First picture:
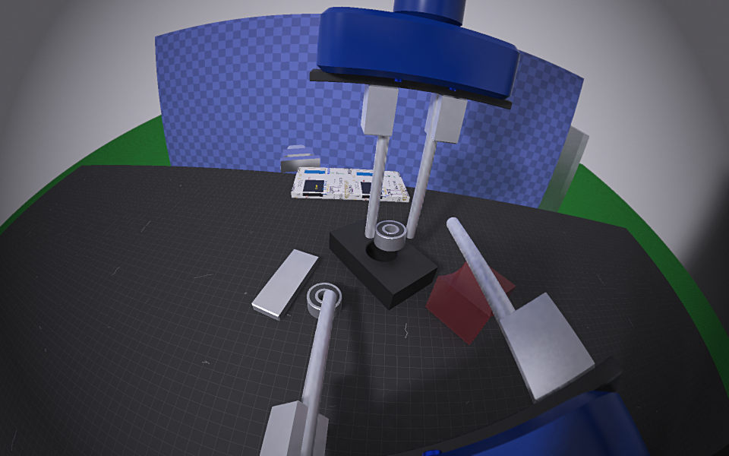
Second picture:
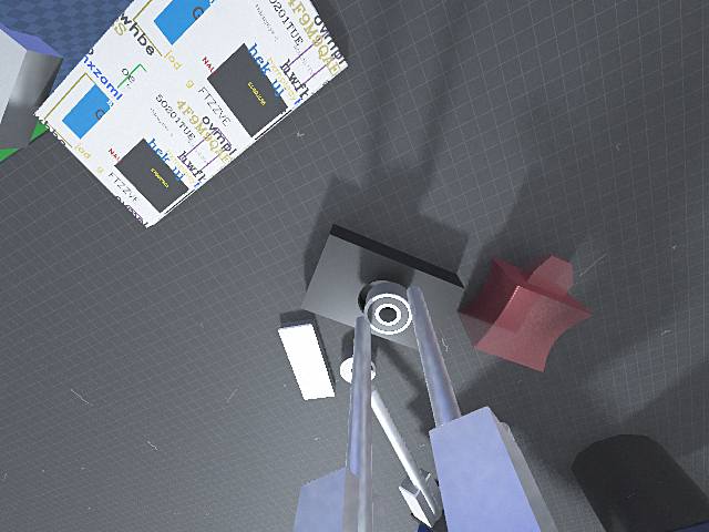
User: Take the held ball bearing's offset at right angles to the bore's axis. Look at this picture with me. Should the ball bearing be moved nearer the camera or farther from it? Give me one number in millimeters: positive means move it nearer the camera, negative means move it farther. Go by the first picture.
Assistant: +3.1 mm
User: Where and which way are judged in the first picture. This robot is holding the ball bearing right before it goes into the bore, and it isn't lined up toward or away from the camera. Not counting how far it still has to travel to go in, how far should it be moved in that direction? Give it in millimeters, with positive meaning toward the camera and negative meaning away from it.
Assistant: +3.1 mm
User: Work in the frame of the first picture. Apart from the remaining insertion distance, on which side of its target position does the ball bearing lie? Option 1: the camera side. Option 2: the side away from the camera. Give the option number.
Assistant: 2
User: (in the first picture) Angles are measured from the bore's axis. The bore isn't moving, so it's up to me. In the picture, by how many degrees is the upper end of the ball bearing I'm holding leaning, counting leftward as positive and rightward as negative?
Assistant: 5°
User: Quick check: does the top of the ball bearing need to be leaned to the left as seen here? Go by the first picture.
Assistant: No.
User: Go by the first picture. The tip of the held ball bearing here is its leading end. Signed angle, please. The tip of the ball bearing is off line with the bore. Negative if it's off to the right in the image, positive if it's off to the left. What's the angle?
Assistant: -5°
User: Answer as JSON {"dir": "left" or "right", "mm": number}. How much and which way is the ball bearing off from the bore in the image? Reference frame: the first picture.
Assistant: {"dir": "right", "mm": 5.0}
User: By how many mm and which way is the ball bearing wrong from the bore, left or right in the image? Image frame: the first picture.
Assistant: 5.0 mm right
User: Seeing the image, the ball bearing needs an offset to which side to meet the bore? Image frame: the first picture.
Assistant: The left
